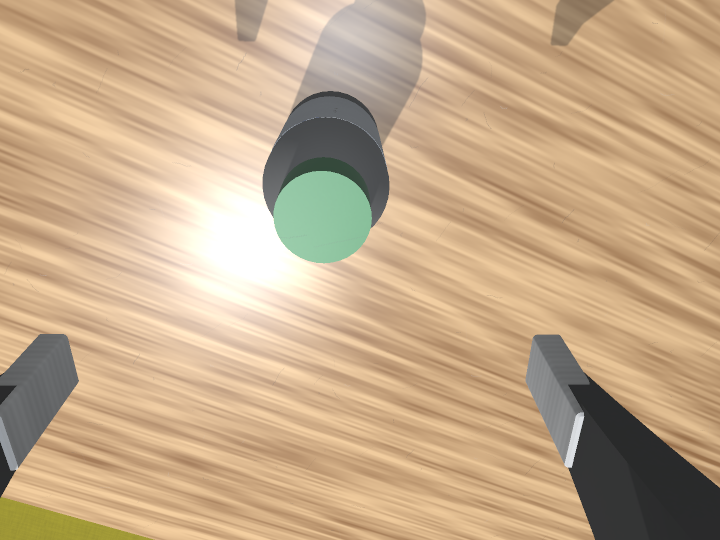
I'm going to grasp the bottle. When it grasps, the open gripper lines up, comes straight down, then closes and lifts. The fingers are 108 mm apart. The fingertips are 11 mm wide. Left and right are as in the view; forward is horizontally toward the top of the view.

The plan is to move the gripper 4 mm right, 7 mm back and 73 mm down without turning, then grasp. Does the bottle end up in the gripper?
No.
